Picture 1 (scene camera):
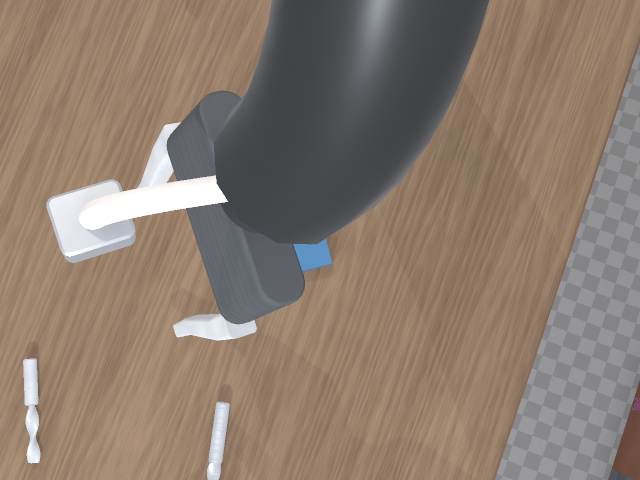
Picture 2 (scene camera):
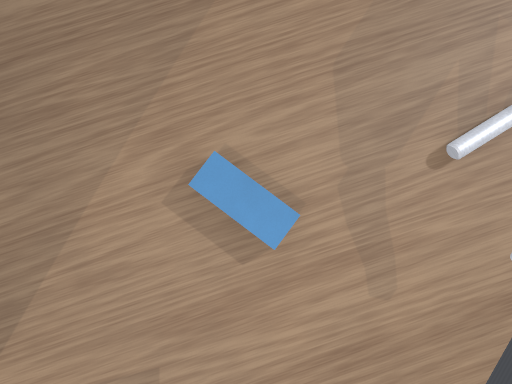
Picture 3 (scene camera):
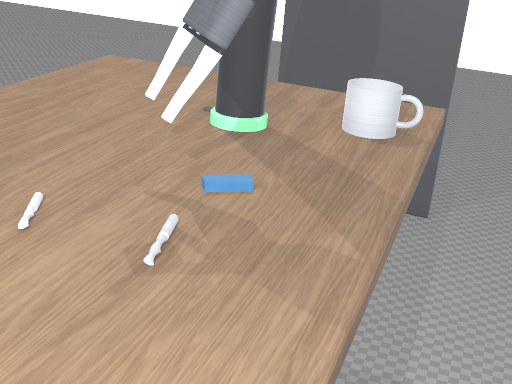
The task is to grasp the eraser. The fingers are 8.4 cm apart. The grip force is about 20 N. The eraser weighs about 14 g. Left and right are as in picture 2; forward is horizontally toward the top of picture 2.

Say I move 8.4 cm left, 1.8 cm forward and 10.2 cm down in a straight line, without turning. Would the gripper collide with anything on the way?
Yes.
